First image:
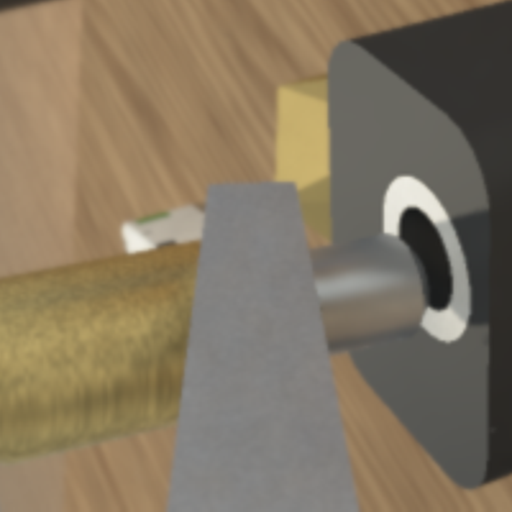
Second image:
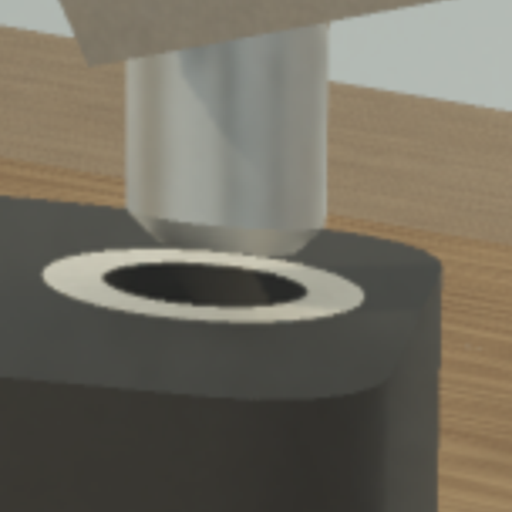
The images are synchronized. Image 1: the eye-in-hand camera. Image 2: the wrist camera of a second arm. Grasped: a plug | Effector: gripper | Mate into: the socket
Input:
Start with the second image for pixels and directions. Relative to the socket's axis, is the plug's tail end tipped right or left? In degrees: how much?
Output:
1 deg right
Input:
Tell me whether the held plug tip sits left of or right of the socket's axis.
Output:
Right
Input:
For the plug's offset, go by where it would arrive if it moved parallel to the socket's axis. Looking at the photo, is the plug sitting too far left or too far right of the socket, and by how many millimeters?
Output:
Too far right, 1 mm
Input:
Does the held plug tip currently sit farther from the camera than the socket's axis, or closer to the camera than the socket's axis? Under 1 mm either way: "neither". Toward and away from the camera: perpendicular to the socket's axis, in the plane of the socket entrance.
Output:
Closer
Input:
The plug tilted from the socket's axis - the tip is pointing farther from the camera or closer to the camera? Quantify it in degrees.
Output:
6 deg closer
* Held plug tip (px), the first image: (410,282)
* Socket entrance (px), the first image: (425,258)
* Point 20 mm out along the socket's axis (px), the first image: (243,315)
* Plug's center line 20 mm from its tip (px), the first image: (225,322)
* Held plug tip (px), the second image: (226,246)
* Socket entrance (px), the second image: (205,285)
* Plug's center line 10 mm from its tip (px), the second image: (228,54)
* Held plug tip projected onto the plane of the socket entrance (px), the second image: (226,292)
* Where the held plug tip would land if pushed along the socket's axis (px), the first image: (432,275)
